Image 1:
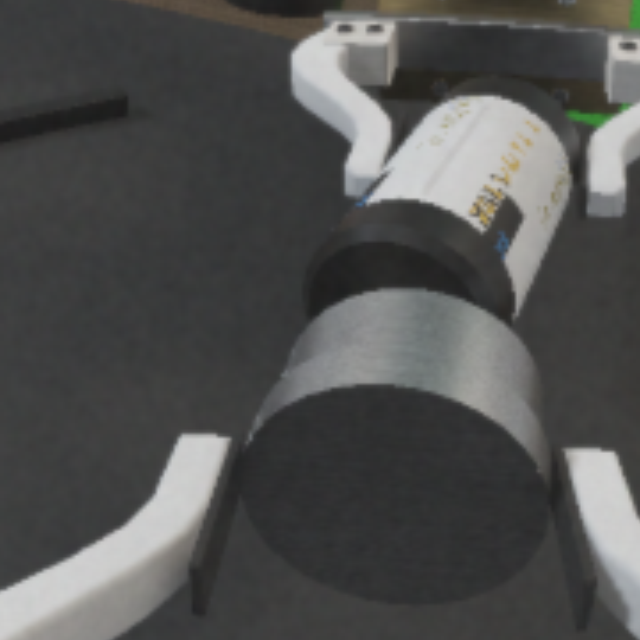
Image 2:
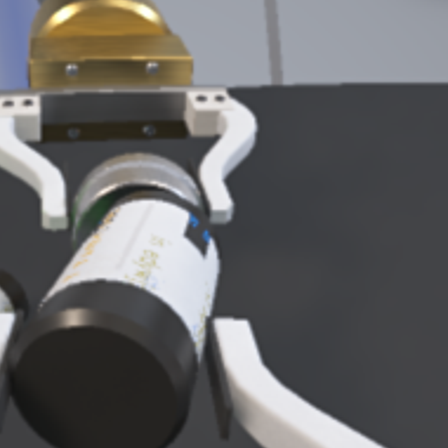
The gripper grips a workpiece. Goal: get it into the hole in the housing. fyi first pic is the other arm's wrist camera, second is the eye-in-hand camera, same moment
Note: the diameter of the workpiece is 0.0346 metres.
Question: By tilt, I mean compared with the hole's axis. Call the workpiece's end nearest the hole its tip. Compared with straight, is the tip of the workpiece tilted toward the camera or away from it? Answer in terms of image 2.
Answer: The tip is tilted 2° away from the camera.
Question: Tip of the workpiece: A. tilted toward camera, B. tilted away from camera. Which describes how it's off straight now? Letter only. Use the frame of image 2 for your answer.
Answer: B
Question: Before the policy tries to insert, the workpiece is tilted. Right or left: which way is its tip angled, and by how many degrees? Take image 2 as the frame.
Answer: Right, 12 degrees
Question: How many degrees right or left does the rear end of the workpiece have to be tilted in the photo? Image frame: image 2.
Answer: 12° right.
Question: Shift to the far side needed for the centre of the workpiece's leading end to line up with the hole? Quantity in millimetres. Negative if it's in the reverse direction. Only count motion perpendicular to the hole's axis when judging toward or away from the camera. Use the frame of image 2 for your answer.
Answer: 4.0
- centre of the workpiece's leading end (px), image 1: [395, 323]
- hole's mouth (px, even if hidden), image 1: [413, 395]
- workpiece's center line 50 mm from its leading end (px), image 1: [479, 187]
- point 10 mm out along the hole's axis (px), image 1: [421, 356]
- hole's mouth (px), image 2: [139, 245]
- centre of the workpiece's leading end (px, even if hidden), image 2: [158, 248]
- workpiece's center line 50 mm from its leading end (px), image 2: [118, 340]
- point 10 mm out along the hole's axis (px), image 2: [140, 259]
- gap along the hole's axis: 12.2 mm
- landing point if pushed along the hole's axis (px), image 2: [156, 231]
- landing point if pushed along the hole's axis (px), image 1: [384, 369]
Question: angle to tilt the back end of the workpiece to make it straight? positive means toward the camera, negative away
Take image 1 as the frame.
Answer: -2°
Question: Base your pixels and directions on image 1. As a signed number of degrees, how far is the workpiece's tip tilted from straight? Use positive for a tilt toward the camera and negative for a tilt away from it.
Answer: -2°
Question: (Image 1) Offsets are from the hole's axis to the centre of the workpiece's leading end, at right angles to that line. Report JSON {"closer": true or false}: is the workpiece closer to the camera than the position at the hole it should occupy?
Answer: {"closer": true}
